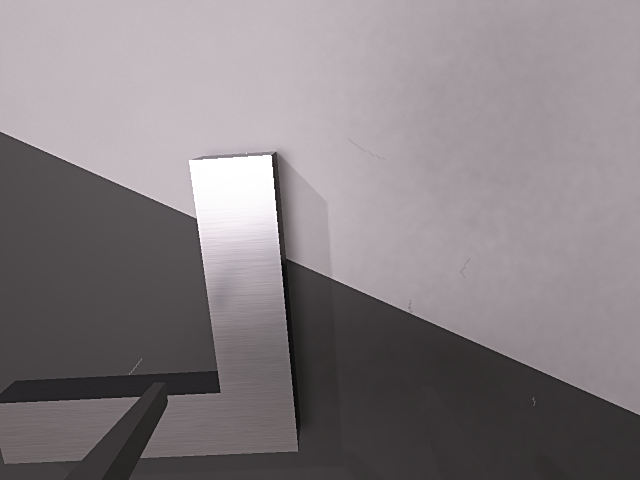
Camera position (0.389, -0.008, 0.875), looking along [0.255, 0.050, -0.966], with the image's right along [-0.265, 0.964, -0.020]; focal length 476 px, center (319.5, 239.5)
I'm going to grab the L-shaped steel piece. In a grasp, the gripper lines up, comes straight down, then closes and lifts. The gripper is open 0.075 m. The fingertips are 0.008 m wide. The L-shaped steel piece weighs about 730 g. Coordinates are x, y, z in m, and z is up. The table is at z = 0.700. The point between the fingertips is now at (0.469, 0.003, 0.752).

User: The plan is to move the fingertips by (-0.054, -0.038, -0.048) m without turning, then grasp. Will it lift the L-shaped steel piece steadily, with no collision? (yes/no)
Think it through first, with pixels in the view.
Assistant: Open fingertips: (136, 163) and (344, 164)
Their height above the table: 0.004 m
Way in: clear.
The fingers overlap it by 0.013 m from their tips.
Width at the pads: 0.027 m
Once gripped, the pads press on it head-on.
Weight: about 730 g
Center of mass: (190, 358), 0.079 m horizontally from the middle of where it's gripped
That's more twist than the pads can resist.
Answer: no

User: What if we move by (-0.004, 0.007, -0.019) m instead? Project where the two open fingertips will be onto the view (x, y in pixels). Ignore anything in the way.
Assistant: (209, 354) and (434, 357)
